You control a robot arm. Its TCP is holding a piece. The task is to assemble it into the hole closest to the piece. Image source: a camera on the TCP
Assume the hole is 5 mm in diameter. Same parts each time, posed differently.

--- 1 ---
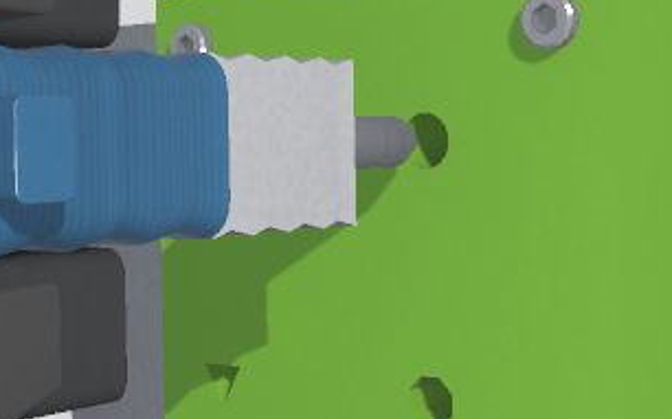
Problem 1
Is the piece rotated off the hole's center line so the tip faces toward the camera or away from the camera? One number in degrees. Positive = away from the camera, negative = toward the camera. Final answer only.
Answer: 0
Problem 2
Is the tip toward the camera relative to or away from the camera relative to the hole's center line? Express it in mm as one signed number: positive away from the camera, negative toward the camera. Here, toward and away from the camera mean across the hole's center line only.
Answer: 0.0
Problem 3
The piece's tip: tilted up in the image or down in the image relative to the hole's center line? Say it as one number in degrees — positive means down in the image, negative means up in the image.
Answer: 0

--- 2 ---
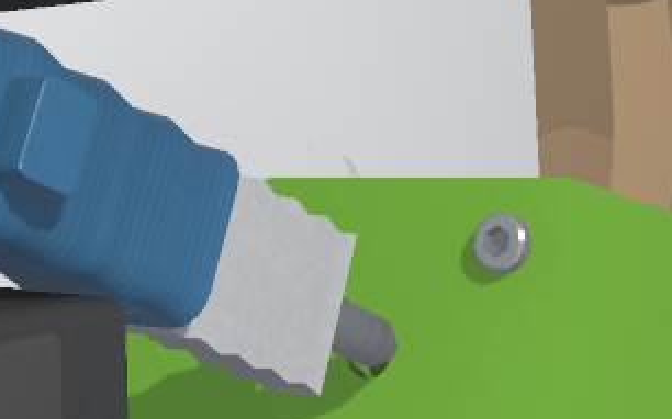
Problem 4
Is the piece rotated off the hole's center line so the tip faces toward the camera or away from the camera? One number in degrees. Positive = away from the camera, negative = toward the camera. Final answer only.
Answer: 0
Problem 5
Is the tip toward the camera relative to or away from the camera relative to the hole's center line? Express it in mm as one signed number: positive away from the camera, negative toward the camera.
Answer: -3.3
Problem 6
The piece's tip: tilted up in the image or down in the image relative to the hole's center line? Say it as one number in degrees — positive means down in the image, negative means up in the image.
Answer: 12

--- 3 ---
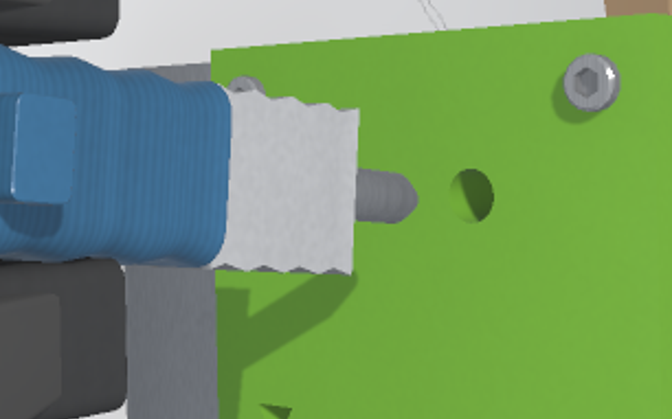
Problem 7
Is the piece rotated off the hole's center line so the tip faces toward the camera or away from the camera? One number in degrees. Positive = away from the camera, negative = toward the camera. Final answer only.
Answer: 2
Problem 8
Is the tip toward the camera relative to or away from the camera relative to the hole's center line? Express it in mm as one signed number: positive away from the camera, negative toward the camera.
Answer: 0.1
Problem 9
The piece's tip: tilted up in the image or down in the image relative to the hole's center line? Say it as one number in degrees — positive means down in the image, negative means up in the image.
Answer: 6

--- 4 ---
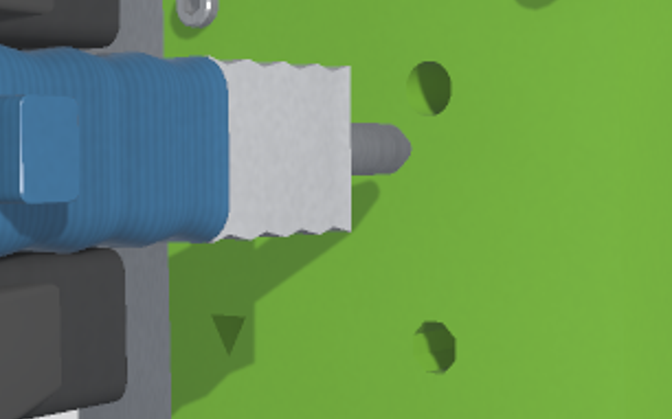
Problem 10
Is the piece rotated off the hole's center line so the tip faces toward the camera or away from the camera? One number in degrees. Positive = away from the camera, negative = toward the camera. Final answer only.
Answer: 1
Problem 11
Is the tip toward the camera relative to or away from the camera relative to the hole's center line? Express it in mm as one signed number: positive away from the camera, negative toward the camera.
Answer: -0.2
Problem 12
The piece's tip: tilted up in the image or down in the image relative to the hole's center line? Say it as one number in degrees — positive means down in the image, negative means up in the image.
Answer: 1

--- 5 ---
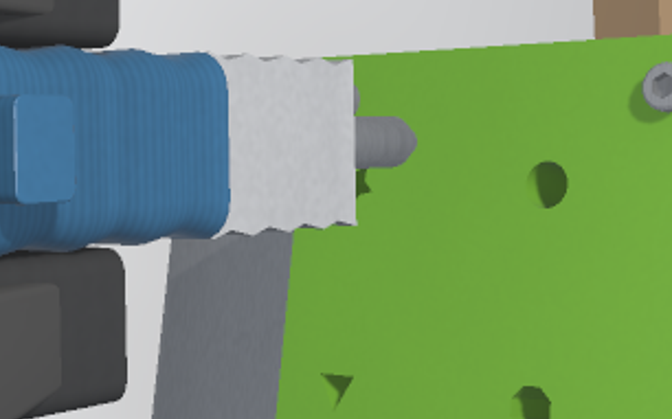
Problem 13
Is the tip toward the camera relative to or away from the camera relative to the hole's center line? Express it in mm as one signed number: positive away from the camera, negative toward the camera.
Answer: -3.3
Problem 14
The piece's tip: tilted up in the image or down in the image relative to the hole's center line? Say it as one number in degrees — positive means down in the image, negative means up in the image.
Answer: -10

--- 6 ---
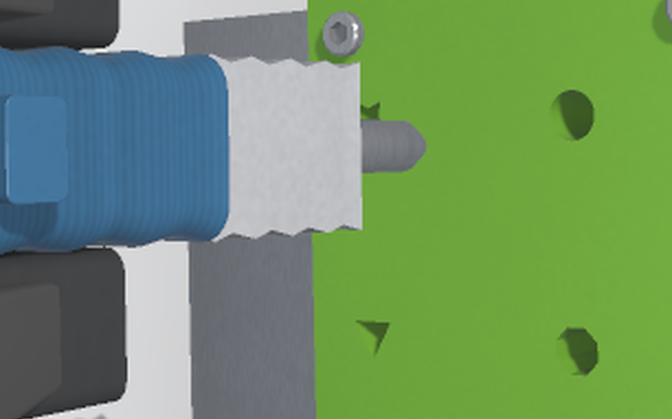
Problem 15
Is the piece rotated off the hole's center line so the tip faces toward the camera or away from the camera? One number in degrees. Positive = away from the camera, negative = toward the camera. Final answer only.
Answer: -2
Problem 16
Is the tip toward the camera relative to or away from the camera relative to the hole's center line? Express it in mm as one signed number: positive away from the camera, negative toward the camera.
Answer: 1.9
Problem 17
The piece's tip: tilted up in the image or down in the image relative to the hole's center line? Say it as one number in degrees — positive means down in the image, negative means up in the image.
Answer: 0

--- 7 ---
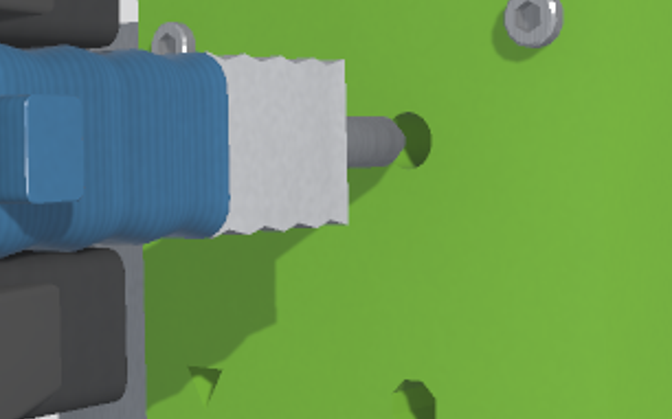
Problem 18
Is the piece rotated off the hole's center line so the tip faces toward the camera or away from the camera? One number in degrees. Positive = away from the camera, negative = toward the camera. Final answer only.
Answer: 2
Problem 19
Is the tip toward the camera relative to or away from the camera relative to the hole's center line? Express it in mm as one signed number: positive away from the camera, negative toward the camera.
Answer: 1.3
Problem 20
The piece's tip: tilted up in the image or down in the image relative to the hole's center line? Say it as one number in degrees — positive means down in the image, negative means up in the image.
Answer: 0

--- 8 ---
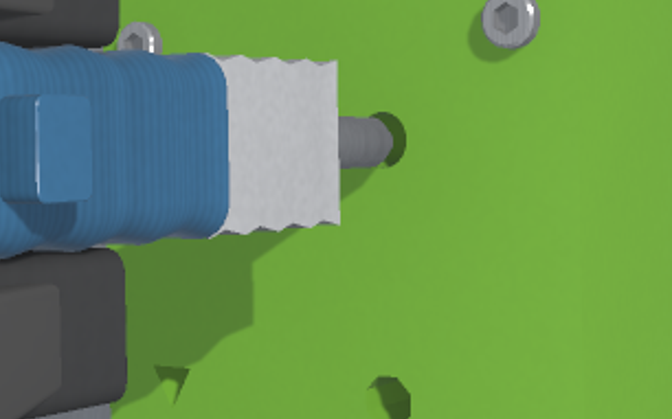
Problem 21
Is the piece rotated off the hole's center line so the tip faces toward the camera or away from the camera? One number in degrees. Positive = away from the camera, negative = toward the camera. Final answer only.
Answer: 0
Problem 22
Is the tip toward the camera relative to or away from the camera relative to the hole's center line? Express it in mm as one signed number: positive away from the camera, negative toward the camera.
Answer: -0.1
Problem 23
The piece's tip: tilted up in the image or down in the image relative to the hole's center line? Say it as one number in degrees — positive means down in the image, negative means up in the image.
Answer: 0
